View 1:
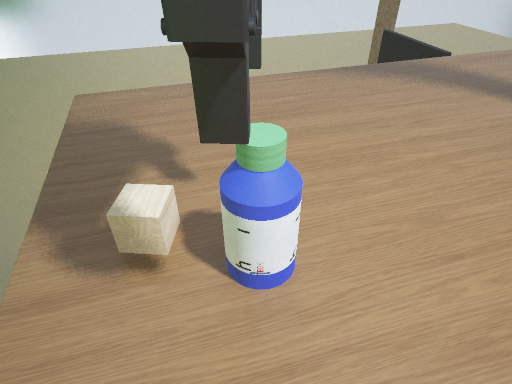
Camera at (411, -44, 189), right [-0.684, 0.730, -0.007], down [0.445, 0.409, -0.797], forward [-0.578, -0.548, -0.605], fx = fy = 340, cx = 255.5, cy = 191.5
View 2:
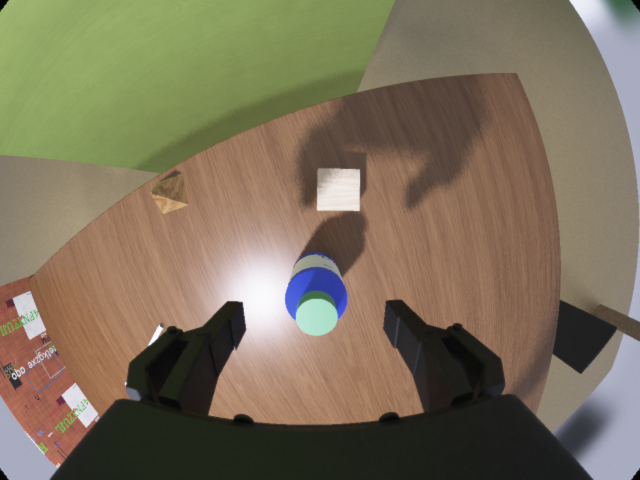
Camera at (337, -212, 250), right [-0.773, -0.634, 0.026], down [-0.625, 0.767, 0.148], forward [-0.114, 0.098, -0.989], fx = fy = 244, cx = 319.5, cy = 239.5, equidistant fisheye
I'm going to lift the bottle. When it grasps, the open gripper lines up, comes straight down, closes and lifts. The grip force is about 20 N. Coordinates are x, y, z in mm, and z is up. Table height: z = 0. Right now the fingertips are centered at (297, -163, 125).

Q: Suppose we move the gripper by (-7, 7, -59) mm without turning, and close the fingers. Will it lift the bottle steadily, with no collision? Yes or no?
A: Yes

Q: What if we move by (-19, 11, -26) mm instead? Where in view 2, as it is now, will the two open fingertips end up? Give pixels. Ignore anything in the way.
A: (267, 326) and (382, 324)

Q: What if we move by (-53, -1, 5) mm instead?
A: (316, 367) and (439, 355)
